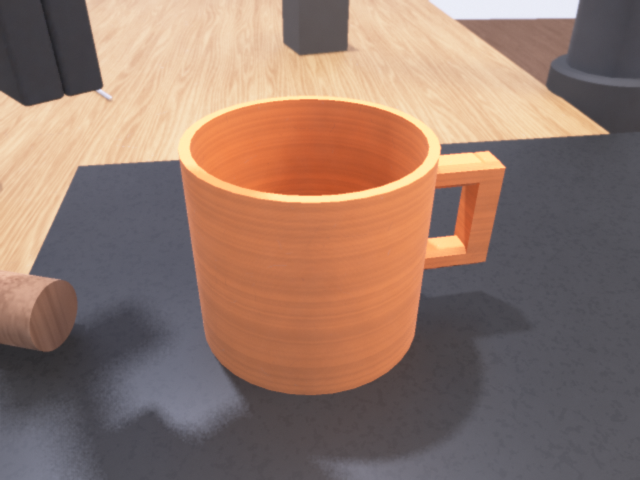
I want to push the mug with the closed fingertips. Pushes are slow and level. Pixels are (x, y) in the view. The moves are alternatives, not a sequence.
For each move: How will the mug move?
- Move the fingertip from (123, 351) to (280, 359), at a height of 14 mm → It slides, and turns counterclockwise by about 25° (seen from above).
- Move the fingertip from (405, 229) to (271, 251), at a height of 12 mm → It slides, and turns counterclockwise by about 40° (seen from above).
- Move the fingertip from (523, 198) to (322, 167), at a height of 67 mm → It slides, and turns clockwise by about 25° (seen from above).
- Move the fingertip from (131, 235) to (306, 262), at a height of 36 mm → It slides, and turns counterclockwise by about 30° (seen from above).
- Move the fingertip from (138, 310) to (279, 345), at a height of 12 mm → It slides, and turns counterclockwise by about 40° (seen from above).
